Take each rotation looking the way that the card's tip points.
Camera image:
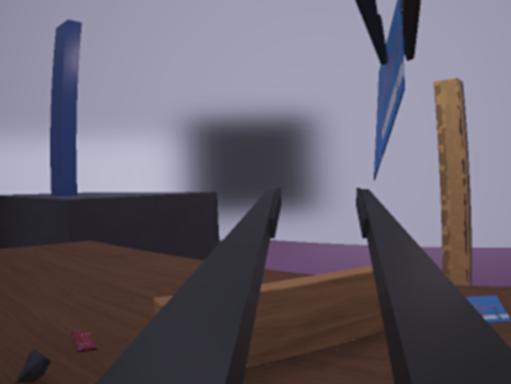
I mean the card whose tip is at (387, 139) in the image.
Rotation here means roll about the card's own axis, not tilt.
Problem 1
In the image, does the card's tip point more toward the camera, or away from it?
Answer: toward

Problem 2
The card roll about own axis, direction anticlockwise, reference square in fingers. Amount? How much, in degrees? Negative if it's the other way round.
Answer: 19

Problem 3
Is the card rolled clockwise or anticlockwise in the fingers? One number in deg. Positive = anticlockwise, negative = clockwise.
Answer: 19
